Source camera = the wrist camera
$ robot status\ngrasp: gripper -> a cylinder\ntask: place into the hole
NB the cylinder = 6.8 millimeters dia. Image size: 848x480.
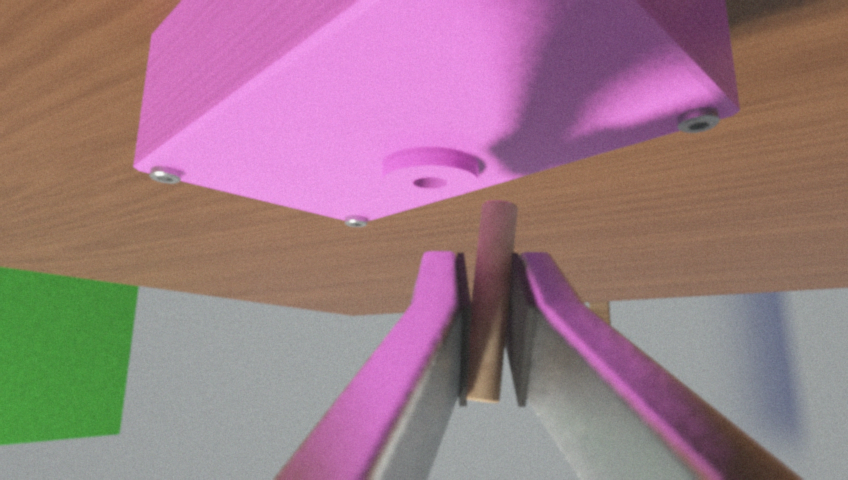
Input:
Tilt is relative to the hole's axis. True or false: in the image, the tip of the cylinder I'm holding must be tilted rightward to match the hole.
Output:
False
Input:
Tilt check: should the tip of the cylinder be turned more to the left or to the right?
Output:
left
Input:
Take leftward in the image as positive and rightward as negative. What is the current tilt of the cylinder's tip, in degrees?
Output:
-7.0°
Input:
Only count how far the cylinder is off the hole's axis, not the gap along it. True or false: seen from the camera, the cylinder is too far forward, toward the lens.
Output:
True
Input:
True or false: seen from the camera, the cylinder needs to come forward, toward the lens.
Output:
False
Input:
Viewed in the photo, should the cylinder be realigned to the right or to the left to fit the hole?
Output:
Left
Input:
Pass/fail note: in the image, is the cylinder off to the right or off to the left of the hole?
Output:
Off to the right
